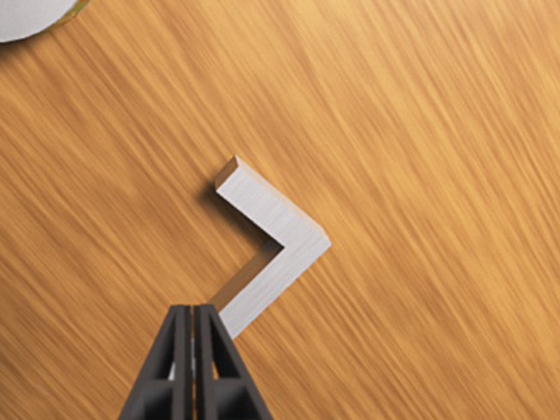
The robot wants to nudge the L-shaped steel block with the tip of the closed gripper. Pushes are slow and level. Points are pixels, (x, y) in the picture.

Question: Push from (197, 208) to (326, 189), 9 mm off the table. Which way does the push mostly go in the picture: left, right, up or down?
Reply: right

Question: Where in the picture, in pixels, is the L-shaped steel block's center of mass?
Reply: (244, 273)

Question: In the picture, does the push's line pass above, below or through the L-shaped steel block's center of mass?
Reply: Above it

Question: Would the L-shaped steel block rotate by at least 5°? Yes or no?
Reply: Yes
